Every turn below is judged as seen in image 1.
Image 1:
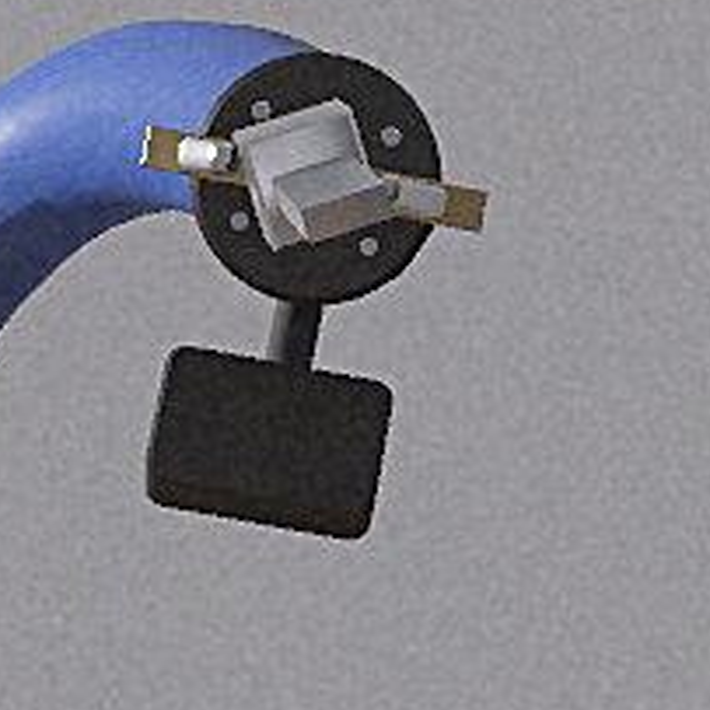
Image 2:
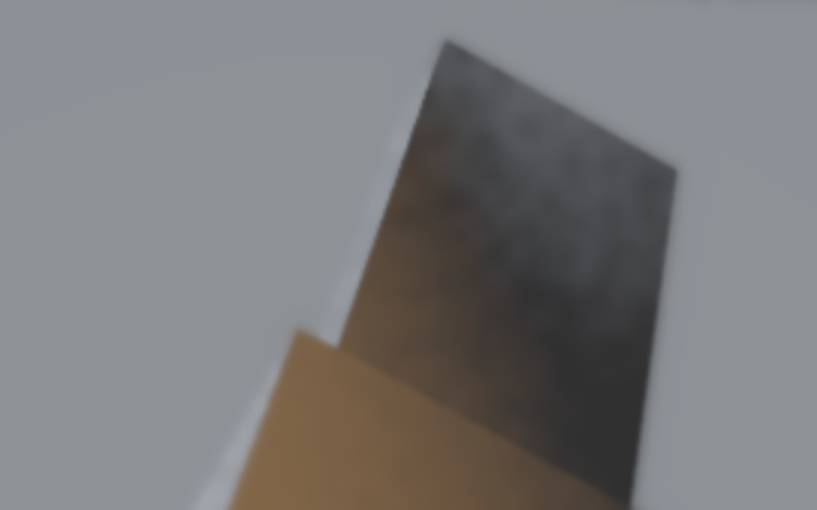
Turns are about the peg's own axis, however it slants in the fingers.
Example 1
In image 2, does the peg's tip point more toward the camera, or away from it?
away
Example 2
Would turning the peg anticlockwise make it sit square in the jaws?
no
